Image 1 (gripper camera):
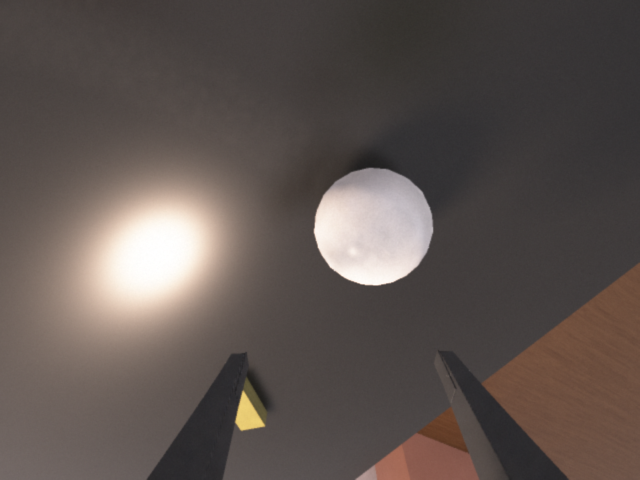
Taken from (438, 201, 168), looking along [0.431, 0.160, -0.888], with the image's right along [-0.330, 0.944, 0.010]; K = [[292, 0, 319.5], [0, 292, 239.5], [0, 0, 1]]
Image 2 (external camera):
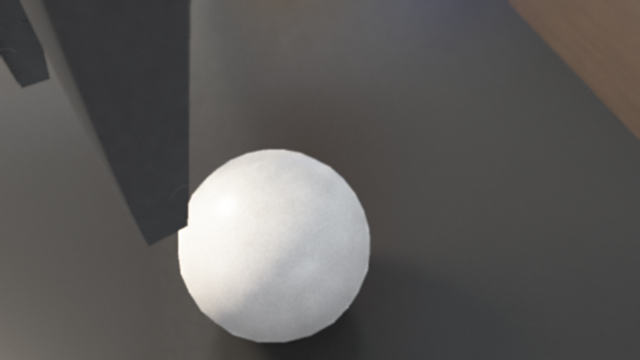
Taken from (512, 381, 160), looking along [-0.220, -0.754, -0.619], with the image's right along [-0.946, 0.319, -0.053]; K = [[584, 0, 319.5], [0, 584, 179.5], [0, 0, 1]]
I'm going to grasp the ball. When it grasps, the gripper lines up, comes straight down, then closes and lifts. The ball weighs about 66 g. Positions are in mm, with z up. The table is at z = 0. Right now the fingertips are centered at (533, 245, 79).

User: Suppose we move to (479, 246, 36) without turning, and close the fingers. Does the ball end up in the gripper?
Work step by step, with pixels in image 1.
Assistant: Open fingertips: (293, 213) and (460, 212)
Their height above the table: 36 mm
Way in: clear.
The fingers overlap it by 23 mm from their tips.
Width at the pads: 56 mm
Once gripped, the pads press on it about 15° from head-on.
Weight: about 66 g
Center of mass: (371, 226), 10 mm horizontally from the middle of where it's gripped
The pads can hold that.
Answer: Yes

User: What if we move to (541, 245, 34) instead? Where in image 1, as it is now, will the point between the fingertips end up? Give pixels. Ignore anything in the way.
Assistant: (331, 304)

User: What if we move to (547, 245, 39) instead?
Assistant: (328, 317)

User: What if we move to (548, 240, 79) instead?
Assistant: (319, 377)

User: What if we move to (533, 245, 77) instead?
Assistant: (341, 354)
